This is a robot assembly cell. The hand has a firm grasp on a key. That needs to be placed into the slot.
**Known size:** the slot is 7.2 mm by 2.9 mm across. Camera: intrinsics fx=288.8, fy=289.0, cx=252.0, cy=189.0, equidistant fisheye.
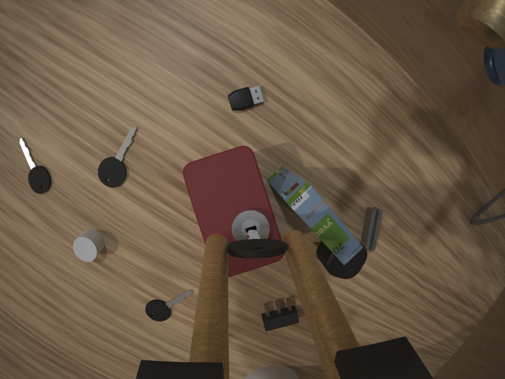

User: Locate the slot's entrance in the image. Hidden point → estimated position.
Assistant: [251, 229]

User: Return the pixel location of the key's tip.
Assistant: [250, 231]

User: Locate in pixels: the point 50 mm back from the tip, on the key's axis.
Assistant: [257, 249]

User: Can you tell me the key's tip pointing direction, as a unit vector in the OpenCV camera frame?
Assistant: [-0.07, -0.02, 1.00]

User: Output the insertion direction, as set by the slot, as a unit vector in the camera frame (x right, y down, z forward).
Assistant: [-0.05, 0.02, 1.00]

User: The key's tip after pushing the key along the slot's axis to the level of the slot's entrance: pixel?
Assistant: [250, 229]

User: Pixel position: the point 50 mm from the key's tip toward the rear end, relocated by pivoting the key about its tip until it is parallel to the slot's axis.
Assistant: [255, 245]

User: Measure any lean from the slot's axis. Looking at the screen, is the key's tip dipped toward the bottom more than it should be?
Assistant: No

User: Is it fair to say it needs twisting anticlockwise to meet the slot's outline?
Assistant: Yes

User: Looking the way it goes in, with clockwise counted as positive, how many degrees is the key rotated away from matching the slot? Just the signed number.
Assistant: +15.8

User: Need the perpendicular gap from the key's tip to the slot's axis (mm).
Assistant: 0.7 mm
